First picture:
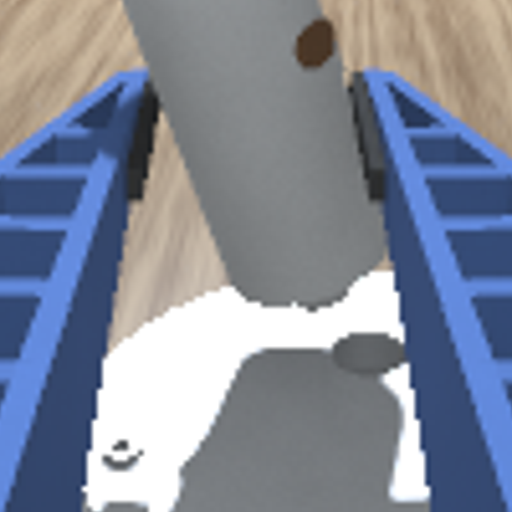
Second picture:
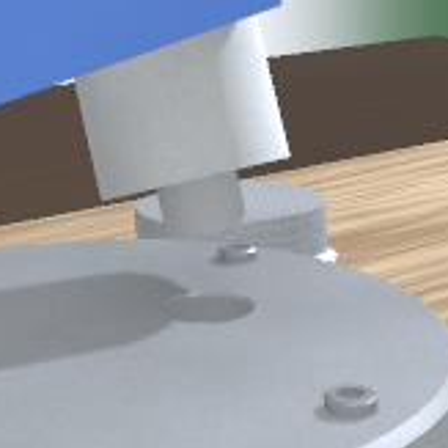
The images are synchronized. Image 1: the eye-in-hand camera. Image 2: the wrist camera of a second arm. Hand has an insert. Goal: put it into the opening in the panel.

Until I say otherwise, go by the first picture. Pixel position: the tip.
(323, 293)
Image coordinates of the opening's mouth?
(369, 352)
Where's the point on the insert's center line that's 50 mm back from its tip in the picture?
(224, 9)
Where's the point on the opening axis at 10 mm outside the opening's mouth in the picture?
(372, 299)
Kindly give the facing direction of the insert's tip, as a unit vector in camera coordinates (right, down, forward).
[0.31, 0.89, 0.34]
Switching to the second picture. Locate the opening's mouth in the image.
(206, 306)
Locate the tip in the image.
(208, 232)
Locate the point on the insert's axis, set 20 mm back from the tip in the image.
(175, 90)
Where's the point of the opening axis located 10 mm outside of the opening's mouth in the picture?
(204, 231)
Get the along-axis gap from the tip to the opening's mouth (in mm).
7 mm
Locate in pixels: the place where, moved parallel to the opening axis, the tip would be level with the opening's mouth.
(209, 284)
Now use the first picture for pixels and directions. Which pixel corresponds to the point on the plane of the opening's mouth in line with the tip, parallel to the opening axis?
(322, 331)
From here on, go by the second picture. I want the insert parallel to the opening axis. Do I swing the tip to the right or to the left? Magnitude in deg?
left, 11.7°
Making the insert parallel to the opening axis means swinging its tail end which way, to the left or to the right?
right
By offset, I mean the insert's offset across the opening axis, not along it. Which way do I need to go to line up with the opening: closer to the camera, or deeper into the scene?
Closer to the camera.
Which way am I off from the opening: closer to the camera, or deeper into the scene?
Deeper into the scene.
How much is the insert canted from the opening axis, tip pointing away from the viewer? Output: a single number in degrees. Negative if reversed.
-13.5
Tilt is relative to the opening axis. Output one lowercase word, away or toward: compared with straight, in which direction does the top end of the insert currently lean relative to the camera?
away
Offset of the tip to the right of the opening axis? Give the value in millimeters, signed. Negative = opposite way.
0
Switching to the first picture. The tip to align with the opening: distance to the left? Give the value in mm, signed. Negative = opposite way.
-8
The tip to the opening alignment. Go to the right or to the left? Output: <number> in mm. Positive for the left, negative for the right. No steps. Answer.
-8
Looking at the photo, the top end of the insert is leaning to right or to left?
left
